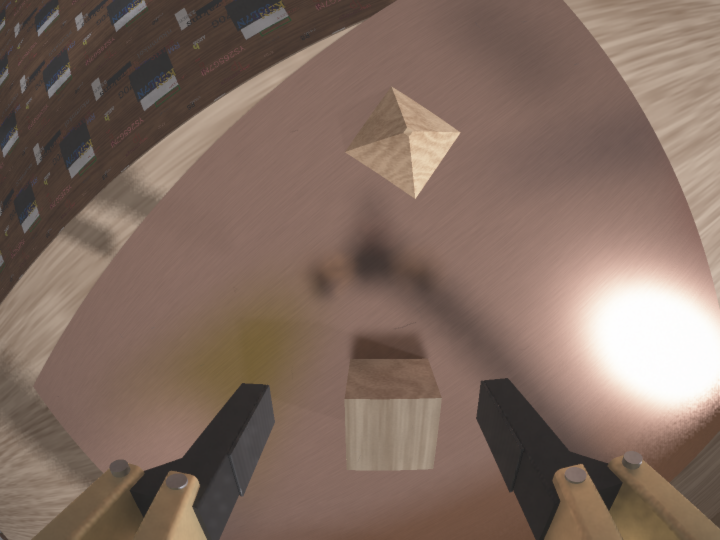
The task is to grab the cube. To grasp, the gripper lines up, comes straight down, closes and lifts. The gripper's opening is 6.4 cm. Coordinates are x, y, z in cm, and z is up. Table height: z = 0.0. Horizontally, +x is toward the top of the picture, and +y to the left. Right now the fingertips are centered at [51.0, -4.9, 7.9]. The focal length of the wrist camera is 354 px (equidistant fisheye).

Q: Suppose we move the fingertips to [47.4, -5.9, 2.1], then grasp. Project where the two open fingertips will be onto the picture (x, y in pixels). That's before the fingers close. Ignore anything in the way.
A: [327, 405] and [456, 401]

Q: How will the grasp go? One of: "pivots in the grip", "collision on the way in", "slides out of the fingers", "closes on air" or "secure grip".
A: secure grip
